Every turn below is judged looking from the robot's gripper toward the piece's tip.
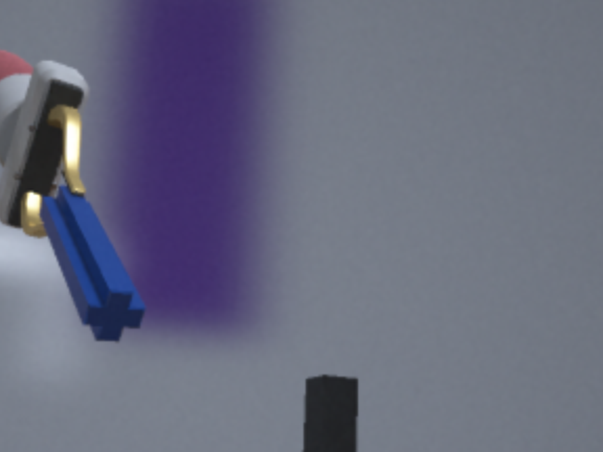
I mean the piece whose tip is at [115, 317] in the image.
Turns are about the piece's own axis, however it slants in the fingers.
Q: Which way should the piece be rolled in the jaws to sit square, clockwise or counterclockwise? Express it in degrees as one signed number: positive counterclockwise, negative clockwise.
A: +7
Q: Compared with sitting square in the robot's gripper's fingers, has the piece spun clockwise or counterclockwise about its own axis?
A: Clockwise
